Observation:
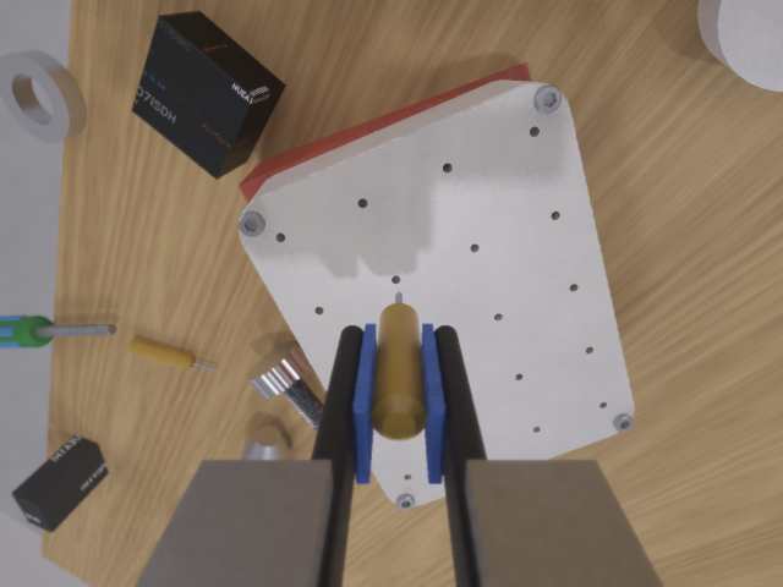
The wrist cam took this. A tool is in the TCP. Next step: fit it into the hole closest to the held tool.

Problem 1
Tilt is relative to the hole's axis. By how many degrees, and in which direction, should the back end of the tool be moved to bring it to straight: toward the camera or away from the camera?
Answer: 3°, away from the camera
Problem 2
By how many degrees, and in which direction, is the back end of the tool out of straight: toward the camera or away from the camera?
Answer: 3°, toward the camera
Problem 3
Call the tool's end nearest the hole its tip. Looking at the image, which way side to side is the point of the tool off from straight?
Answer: Right
